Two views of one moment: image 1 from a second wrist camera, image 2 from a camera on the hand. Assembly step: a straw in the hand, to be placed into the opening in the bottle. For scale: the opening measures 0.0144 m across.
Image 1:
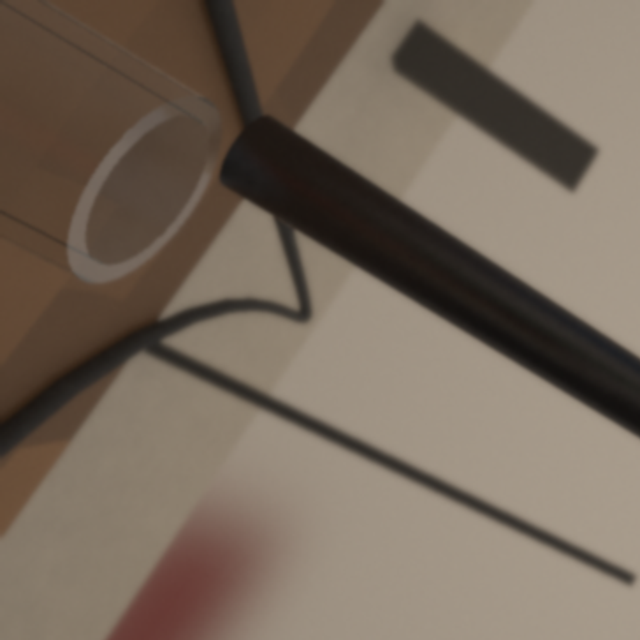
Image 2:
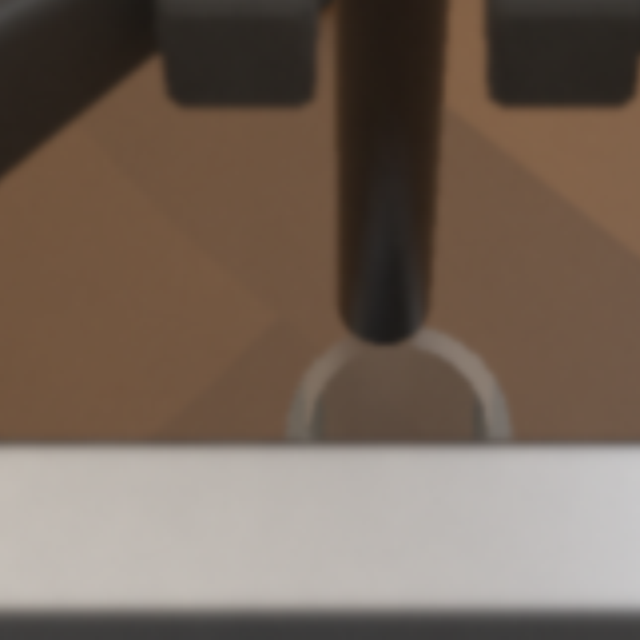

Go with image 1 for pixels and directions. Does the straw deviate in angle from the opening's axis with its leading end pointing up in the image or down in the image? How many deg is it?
Up, 2°
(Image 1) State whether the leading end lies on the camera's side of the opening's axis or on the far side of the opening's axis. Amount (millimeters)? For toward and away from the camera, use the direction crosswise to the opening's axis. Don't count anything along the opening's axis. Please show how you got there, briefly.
Image 1: leading end at (248, 151), opening at (151, 191)
Image 2: leading end at (383, 299), opening at (398, 433)
Let g be the gap along the axis, d the offset away from image 1's camera, and s the offset downward in image 1
s ≈ -7.3 mm
In image 1 it looks 3.9 mm out along the axis: 0.94 g + 0.34 d + 0.01 s = 3.9
In image 2 it looks -1.2 mm across the axis (right is positive): 0.61 d + 0.8 s = -1.2
Solving: g = 1.5 mm, d = 7.6 mm
Final answer: Far side, 7.6 mm
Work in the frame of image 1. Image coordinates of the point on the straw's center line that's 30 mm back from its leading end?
(544, 337)
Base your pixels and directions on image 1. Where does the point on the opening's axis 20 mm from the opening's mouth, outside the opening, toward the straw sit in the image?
(394, 326)
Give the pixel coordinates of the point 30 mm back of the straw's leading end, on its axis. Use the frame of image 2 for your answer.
(389, 97)
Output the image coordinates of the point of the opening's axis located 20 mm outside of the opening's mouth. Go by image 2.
(398, 305)
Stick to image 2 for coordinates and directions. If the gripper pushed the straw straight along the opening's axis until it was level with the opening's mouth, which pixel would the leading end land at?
(383, 308)
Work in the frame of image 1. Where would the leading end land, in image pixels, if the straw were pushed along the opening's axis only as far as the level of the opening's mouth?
(230, 140)
